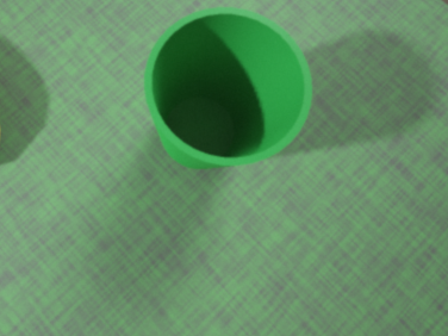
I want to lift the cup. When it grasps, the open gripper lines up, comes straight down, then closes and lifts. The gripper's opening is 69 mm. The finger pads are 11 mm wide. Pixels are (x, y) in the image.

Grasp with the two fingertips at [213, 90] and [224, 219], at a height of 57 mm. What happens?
It's held firmly, and lifts cleanly.
